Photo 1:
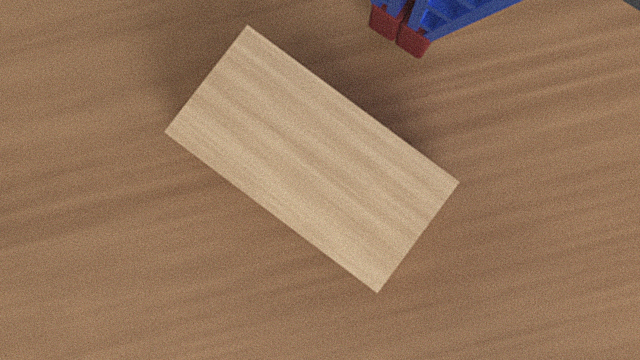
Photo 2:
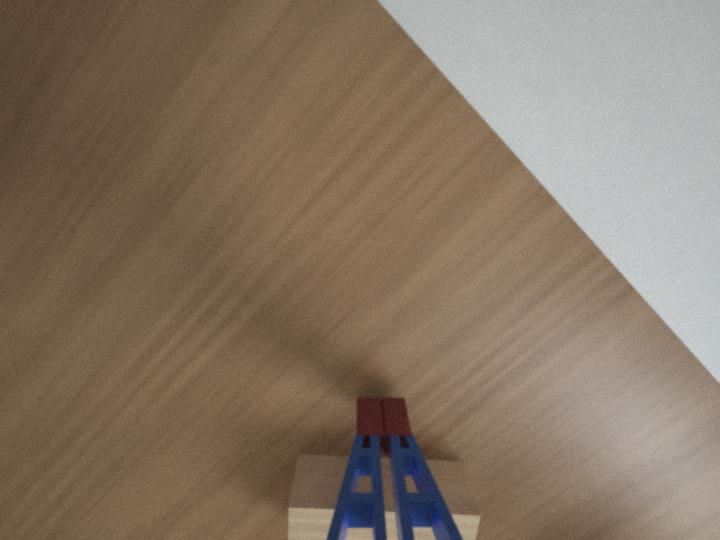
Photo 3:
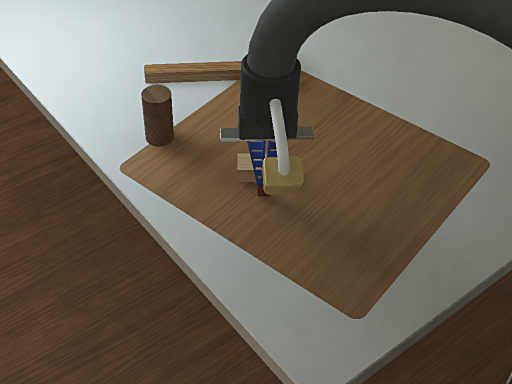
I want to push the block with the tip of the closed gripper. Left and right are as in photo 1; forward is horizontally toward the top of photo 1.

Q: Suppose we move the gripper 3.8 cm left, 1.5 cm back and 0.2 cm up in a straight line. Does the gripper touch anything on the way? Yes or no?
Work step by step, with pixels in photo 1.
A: Path of the gripper's tip: (402, 29) to (272, 76)
Height above the table: 0.5 cm to 0.7 cm
After 2.9 cm, a finger hits the block at (273, 45).
Answer: Yes
